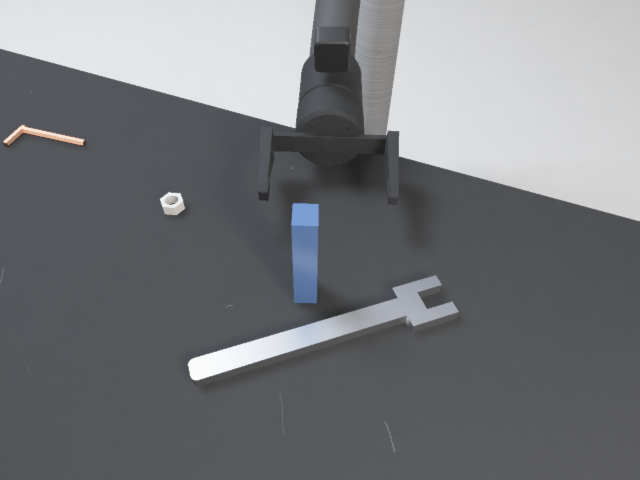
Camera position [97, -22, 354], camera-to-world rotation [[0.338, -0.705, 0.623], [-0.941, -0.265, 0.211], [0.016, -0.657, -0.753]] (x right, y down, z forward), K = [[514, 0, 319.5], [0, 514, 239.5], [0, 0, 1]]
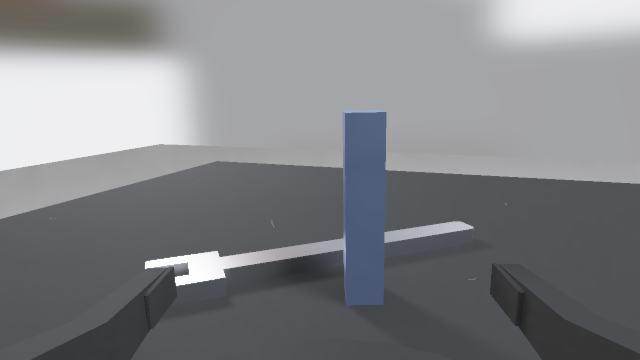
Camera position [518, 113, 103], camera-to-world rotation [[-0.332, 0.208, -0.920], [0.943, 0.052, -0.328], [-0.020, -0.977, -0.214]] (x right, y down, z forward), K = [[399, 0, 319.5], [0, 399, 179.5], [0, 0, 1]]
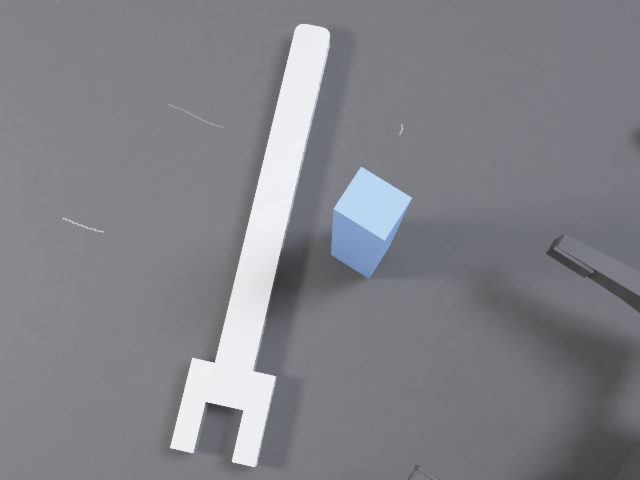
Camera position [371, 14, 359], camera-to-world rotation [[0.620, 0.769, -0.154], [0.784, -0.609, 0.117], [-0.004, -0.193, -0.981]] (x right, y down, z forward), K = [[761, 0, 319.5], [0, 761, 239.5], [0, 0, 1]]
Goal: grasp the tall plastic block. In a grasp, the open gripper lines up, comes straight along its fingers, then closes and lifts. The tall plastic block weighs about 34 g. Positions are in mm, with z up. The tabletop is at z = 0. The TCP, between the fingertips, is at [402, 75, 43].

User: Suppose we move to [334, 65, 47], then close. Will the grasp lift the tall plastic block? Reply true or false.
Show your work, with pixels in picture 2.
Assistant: Open fingertips: [250, 209] and [461, 206]
Their height above the table: 47 mm
Way in: clear.
The fingers overlap it by 10 mm from their tips.
Width at the pads: 18 mm
Once gripped, the pads press on it head-on.
Weight: about 34 g
Center of mass: [362, 207]
The pads can hold that.
Answer: true
